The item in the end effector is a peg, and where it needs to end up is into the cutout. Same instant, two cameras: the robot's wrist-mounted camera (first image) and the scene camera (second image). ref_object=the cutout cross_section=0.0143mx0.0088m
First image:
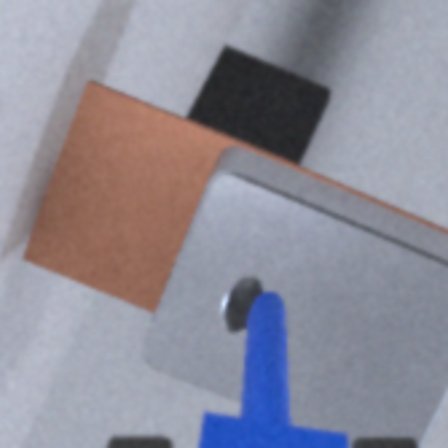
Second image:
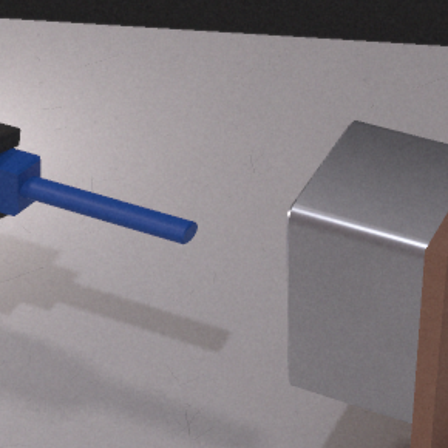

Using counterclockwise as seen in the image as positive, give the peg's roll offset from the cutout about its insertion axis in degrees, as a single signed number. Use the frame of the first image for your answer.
13
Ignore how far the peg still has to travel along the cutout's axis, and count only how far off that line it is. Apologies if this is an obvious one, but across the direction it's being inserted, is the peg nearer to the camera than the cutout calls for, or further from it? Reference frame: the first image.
nearer
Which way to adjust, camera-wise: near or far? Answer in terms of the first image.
Far.
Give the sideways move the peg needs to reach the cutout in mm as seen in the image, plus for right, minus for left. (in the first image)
-5.0 mm
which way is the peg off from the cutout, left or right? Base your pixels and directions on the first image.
right
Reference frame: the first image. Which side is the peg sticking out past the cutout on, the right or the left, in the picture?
right
